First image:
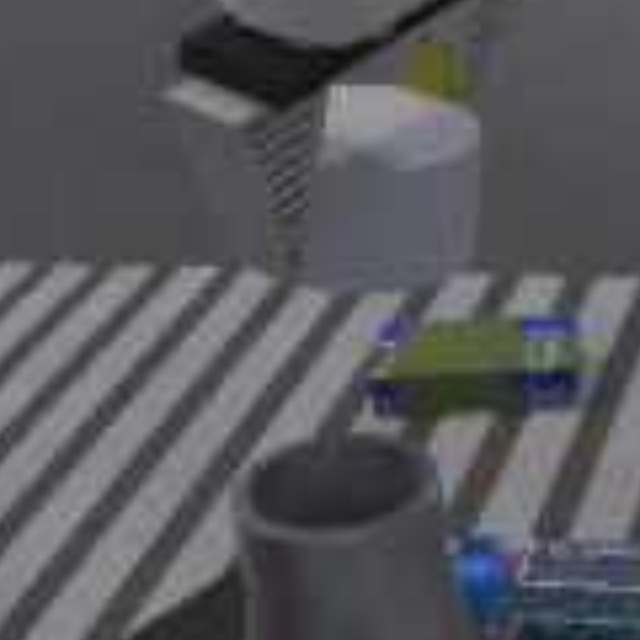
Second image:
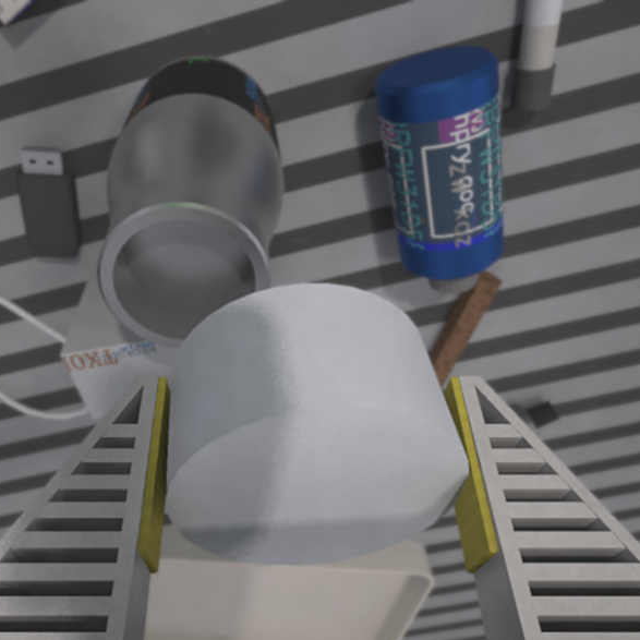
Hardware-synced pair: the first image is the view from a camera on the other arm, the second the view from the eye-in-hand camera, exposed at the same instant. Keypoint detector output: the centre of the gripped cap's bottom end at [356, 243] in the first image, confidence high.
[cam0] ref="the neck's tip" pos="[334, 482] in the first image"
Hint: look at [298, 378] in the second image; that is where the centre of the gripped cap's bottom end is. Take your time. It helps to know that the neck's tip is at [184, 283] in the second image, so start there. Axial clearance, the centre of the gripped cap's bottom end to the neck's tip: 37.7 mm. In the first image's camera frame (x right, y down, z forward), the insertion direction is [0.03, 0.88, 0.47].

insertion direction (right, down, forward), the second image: [-0.04, -0.60, 0.80]
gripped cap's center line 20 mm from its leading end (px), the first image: [359, 142]
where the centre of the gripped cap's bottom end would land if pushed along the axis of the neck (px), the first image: [380, 422]
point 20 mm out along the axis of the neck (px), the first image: [319, 385]
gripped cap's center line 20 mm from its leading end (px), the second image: [314, 480]
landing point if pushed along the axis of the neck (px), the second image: [283, 266]

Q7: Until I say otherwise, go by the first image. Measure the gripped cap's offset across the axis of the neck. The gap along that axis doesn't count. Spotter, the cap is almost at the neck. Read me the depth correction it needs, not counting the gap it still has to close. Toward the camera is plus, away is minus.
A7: +20.5 mm

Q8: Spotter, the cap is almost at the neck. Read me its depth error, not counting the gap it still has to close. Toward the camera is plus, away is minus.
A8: -20.5 mm

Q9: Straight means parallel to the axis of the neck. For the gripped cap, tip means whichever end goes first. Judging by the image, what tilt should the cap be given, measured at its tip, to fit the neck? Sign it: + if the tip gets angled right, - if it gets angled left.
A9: 8°

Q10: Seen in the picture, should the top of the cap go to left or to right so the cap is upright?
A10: left

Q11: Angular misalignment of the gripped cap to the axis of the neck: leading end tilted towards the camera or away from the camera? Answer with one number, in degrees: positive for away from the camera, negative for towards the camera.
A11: 3

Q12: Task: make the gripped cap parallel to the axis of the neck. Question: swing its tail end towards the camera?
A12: no
